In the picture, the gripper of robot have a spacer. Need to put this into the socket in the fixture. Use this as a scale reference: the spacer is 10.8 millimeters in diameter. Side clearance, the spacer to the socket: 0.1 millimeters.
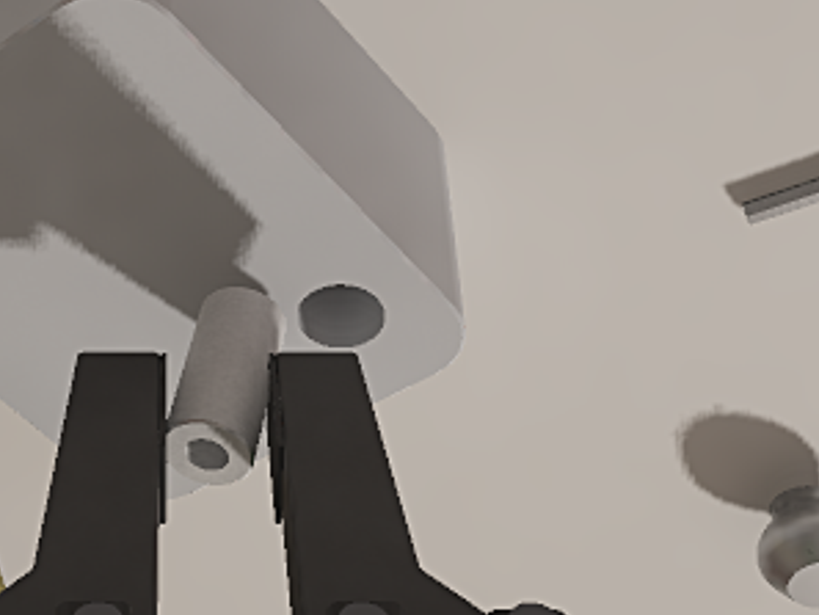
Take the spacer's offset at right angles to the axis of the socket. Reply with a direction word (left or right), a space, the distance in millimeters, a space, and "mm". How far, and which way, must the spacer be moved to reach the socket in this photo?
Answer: right 12.2 mm

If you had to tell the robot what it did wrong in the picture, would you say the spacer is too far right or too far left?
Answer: I'd say it's too far left.

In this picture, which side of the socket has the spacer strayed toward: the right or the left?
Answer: It has strayed toward the left.

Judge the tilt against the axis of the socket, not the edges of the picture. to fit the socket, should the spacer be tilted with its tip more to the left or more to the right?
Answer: left
